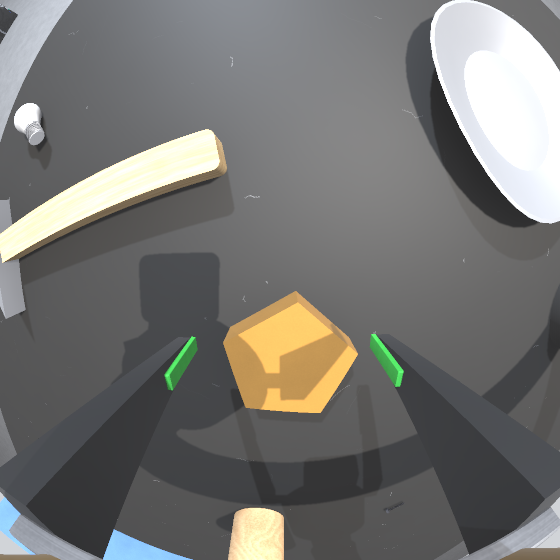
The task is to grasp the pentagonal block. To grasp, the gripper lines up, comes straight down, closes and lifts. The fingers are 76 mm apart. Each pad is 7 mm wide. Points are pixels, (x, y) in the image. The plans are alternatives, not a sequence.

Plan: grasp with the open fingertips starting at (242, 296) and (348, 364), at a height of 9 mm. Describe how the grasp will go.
It's held firmly, and lifts cleanly.

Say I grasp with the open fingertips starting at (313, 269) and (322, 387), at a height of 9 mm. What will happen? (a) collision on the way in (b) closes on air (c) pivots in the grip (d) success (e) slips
a

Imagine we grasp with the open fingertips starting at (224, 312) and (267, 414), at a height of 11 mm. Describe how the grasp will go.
It's held firmly, and lifts cleanly.
